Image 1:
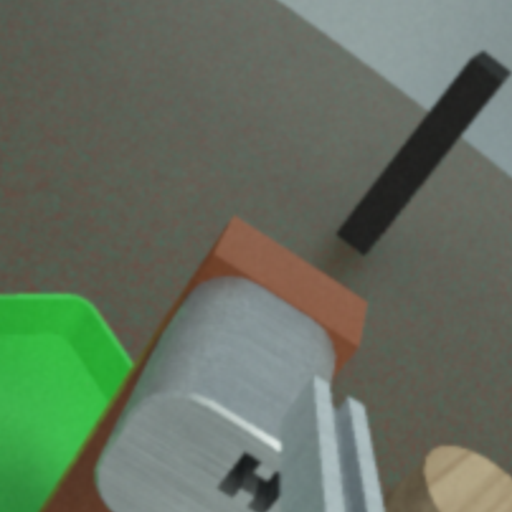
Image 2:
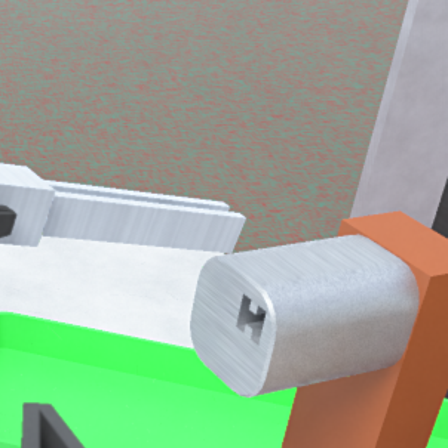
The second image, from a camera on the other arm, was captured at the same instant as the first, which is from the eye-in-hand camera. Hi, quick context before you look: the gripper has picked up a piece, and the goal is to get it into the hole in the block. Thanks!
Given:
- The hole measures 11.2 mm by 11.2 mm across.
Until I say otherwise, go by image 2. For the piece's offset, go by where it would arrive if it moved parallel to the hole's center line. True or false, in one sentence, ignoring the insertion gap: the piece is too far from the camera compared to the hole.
False, it is not too far from the camera.

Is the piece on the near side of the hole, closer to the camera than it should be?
Yes
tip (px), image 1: (321, 413)

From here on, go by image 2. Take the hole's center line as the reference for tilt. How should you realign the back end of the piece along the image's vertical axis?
Tilt it down

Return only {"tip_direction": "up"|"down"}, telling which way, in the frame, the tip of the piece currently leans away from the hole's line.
{"tip_direction": "down"}
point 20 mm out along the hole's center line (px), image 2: (192, 330)

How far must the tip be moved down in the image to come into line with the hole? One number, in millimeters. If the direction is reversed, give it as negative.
26

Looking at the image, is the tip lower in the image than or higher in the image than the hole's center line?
higher
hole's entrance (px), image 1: (254, 484)
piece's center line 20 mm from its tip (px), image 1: (326, 460)
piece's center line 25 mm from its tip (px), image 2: (154, 219)

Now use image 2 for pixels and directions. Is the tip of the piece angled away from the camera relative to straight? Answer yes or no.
yes
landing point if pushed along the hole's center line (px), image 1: (330, 374)
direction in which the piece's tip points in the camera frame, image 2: [0.86, 0.01, 0.51]
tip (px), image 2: (227, 227)
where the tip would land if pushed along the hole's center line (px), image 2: (268, 221)
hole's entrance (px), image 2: (250, 319)

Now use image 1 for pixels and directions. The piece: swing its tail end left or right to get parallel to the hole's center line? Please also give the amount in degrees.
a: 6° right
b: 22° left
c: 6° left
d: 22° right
c
